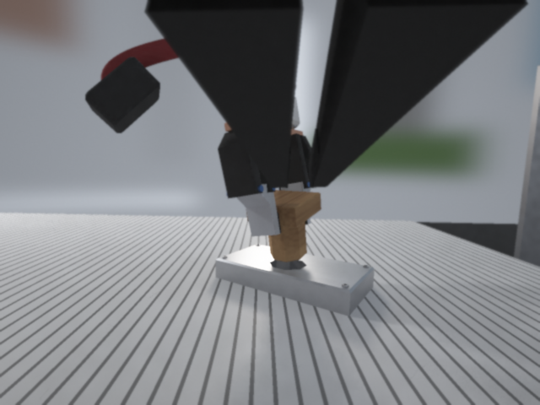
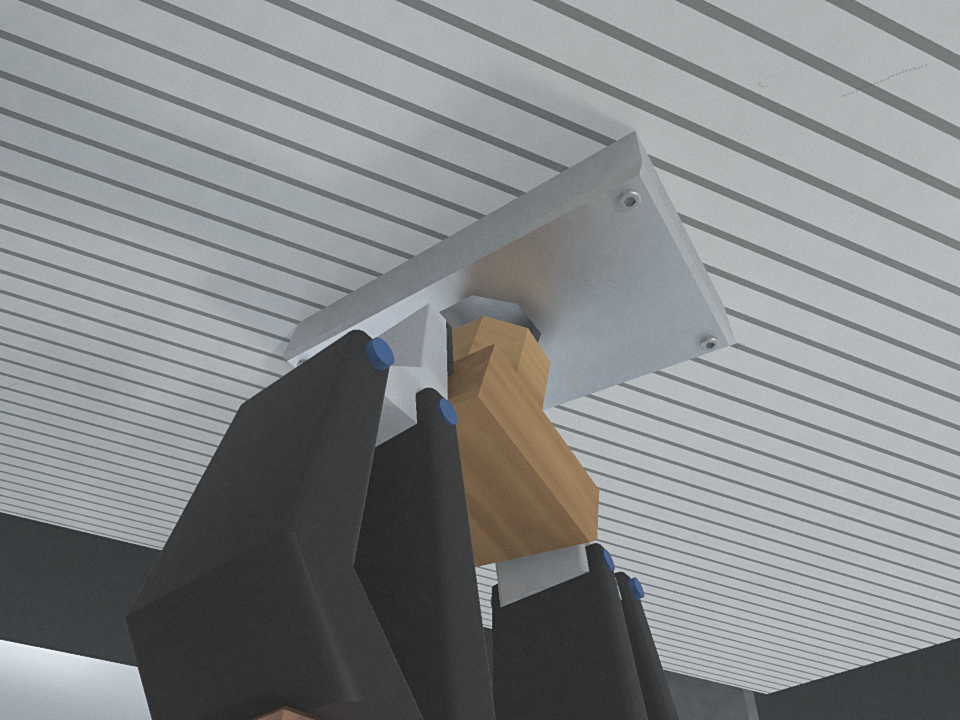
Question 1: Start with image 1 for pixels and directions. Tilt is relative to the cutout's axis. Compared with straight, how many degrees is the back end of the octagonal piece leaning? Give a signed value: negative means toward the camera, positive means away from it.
-10°

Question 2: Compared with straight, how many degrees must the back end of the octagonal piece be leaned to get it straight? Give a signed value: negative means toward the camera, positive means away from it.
+10°

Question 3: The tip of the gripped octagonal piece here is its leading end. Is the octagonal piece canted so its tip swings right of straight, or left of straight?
Right

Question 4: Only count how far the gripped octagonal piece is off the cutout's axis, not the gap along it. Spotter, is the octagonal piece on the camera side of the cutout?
No
